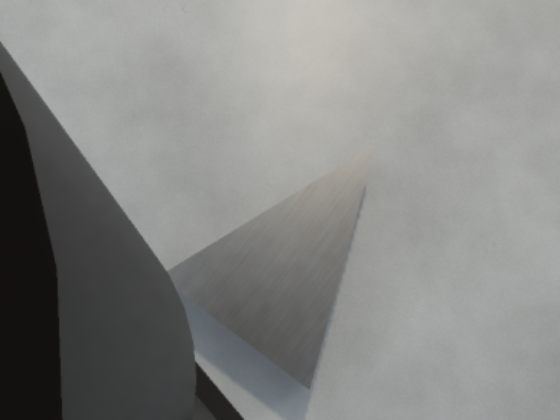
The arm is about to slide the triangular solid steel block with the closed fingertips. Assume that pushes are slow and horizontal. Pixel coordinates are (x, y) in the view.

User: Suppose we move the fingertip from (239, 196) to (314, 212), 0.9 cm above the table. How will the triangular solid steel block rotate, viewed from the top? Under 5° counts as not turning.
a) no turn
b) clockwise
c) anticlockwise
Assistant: b
